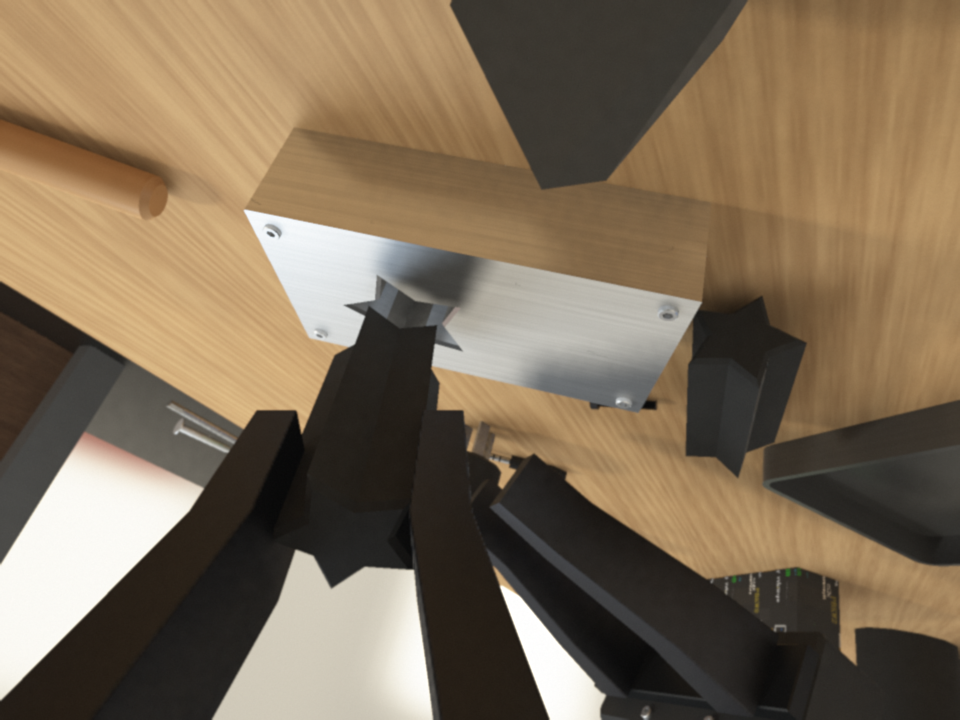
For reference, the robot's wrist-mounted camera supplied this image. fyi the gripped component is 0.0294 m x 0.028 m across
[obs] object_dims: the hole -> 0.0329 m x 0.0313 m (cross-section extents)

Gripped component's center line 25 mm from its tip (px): (378, 407)
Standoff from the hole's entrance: 10 mm
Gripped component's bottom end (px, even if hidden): (392, 352)
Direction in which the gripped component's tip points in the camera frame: [0.00, -0.52, 0.85]
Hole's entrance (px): (407, 319)
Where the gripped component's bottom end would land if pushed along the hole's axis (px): (404, 321)
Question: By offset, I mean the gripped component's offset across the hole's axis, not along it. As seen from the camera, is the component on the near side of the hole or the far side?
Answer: far
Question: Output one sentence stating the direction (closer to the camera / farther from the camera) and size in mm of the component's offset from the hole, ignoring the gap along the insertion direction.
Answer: The component is 2 mm farther from the camera.
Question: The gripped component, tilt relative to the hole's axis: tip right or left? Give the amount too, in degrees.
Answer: 4° left
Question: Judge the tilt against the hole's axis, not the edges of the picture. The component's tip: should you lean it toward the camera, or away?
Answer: toward
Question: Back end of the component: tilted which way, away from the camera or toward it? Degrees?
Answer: Toward the camera, 33°
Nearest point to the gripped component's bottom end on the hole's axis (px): (395, 350)
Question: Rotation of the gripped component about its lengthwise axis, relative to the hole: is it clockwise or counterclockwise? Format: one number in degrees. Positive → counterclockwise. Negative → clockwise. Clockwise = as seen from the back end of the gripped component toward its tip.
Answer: +3
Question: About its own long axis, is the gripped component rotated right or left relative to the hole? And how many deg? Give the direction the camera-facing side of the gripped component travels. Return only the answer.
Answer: 3° left
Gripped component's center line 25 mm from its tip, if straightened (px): (360, 436)
